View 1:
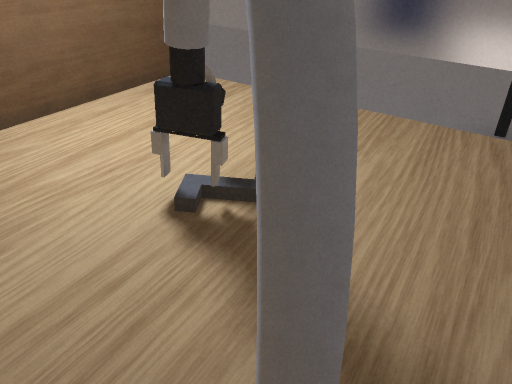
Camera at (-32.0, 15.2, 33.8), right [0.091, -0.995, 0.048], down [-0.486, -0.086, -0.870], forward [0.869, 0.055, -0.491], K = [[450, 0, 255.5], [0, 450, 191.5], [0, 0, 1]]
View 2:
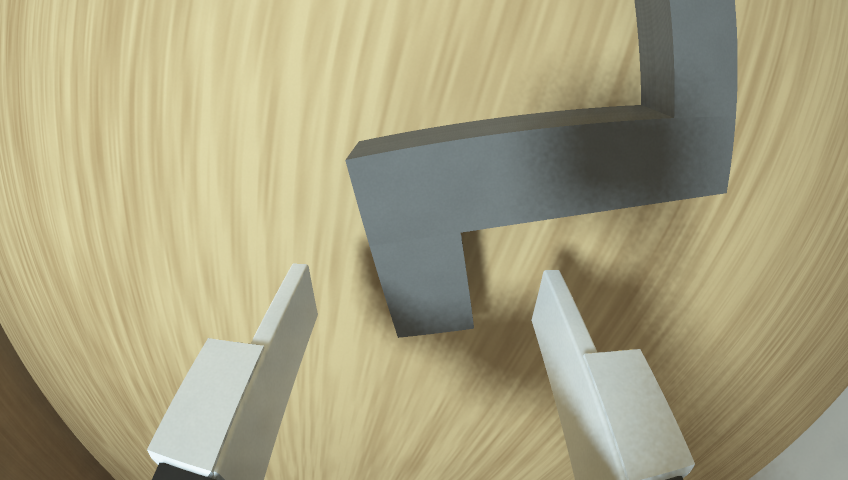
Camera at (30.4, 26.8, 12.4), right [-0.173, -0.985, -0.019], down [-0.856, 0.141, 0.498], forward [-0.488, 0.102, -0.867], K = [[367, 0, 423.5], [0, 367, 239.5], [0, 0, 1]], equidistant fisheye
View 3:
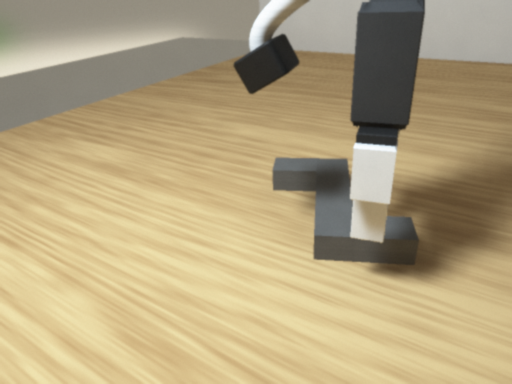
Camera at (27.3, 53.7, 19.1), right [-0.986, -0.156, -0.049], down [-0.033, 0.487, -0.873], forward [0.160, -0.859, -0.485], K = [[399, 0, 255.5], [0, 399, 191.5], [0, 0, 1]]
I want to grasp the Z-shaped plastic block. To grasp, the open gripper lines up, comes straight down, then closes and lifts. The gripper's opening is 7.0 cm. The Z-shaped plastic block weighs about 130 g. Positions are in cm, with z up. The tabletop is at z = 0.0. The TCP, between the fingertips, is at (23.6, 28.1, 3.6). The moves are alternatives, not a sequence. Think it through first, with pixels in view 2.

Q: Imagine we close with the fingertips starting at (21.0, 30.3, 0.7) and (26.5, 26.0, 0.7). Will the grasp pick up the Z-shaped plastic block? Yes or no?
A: Open fingertips: (386, 304) and (476, 161)
Their height above the table: 0.7 cm
Way in: a finger hits the Z-shaped plastic block at (461, 150).
Answer: No

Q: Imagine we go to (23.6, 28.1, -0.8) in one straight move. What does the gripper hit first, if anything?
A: Path of the gripper's tip: (425, 293) to (427, 227)
Height above the table: 3.6 cm to -0.8 cm
After 3.6 cm, a finger hits the table at (529, 218).
Answer: The table

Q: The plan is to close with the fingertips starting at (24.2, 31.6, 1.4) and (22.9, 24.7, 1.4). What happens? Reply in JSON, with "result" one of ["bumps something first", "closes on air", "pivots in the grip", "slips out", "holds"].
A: Open fingertips: (330, 252) and (522, 257)
Their height above the table: 1.4 cm
Way in: clear.
The fingers overlap it by 0.8 cm from their tips.
Width at the pads: 3.4 cm
Once gripped, the pads press on it about 5° from head-on.
Weight: about 130 g
Center of mass: (561, 161), 6.0 cm horizontally from the middle of where it's gripped
The pads can hold that.
Answer: {"result": "holds"}

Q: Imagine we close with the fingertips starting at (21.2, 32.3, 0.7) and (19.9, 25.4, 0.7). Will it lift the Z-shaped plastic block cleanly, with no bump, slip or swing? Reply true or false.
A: Open fingertips: (339, 305) and (503, 310)
Their height above the table: 0.7 cm
Way in: clear.
The fingers overlap it by 1.5 cm from their tips.
Width at the pads: 3.0 cm
Once gripped, the pads press on it about 5° from head-on.
Weight: about 130 g
Center of mass: (561, 161), 7.7 cm horizontally from the middle of where it's gripped
The pads can hold that.
Answer: true

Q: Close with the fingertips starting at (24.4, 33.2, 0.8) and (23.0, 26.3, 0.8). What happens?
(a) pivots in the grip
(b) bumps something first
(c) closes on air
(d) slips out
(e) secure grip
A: Open fingertips: (294, 246) and (476, 251)
Their height above the table: 0.8 cm
Way in: clear.
The fingers overlap it by 1.4 cm from their tips.
Width at the pads: 3.1 cm
Once gripped, the pads press on it about 5° from head-on.
Weight: about 130 g
Center of mass: (561, 161), 6.1 cm horizontally from the middle of where it's gripped
The pads can hold that.
Answer: e
